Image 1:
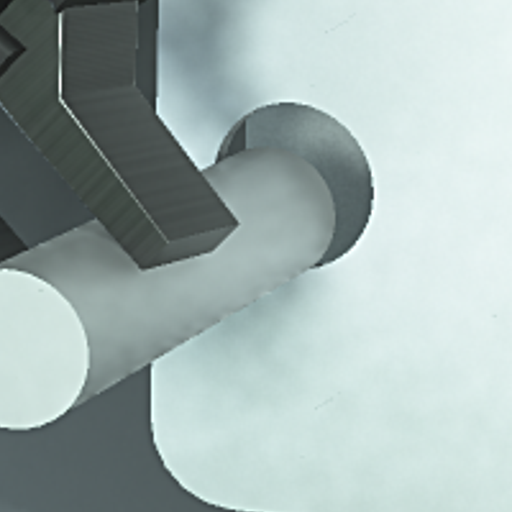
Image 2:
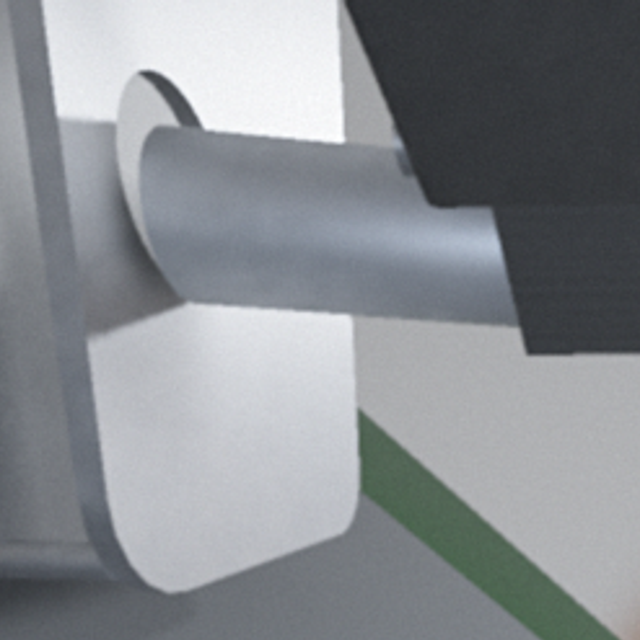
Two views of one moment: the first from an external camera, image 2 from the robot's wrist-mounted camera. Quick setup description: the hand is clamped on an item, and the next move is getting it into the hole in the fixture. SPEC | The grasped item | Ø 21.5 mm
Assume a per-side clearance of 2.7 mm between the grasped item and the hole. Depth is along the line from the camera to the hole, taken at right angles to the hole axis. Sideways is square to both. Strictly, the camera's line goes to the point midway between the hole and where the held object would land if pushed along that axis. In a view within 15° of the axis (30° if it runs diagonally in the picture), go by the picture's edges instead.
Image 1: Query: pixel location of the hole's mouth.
x=293, y=186

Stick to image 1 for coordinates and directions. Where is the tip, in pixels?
x=270, y=213

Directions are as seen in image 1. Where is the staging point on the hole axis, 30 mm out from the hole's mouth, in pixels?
x=208, y=223

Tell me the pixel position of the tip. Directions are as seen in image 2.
x=184, y=219

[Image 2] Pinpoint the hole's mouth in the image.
x=180, y=190

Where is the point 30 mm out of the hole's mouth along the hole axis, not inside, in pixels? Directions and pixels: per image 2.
x=402, y=205

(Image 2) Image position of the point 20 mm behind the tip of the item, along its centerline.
x=338, y=232

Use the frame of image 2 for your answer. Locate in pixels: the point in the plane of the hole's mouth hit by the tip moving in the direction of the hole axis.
x=171, y=218

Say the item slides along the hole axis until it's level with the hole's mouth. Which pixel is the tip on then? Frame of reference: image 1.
x=274, y=210

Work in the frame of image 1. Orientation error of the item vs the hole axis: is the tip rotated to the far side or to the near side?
far side

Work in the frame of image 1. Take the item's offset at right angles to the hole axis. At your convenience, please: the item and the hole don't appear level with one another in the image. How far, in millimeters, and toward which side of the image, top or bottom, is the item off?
Toward the bottom, 2.4 mm

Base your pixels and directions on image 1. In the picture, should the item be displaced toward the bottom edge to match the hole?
No

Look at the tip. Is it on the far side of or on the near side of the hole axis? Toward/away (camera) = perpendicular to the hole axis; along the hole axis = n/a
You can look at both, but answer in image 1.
far side

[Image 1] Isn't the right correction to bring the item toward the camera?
Yes

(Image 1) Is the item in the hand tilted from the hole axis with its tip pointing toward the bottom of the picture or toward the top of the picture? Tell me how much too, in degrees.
up, 1 degree

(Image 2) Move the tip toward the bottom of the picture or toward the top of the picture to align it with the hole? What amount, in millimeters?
up, 3.5 mm

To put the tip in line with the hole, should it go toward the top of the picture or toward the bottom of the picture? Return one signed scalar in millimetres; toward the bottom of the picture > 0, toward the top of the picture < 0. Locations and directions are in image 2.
-3.5
